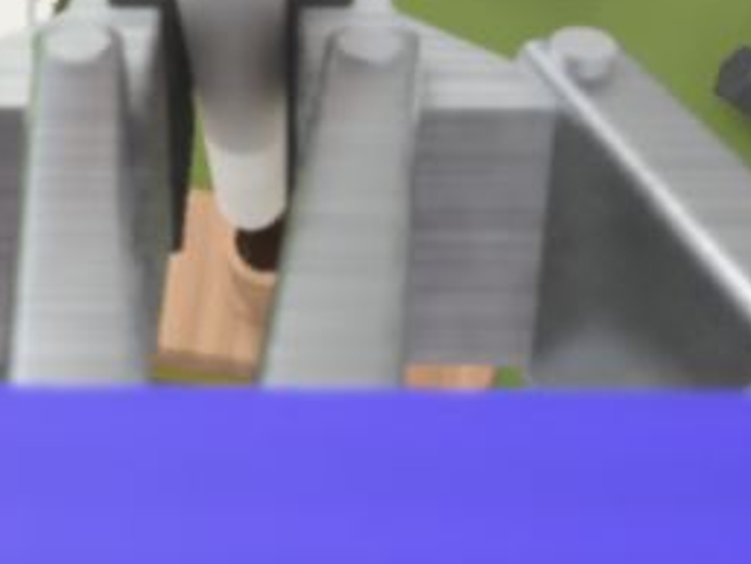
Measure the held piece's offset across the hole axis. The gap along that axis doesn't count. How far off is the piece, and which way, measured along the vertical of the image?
2 mm toward the top

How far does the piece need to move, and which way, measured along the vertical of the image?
2 mm toward the bottom

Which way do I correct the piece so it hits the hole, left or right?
right

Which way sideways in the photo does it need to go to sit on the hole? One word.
right
